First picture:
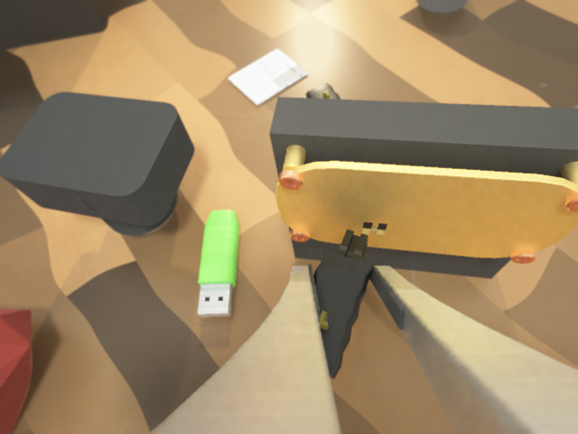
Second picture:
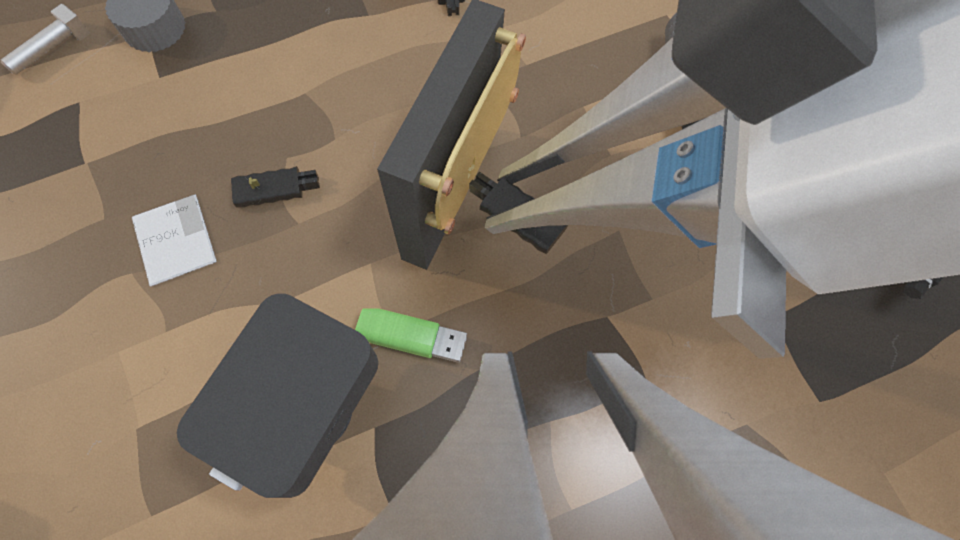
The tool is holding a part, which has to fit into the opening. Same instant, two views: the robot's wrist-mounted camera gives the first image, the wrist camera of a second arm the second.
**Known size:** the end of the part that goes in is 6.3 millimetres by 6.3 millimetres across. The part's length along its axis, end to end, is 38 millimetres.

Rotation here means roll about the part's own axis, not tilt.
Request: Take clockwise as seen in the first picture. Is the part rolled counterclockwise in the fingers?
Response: Yes
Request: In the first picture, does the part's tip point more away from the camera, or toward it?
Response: Away
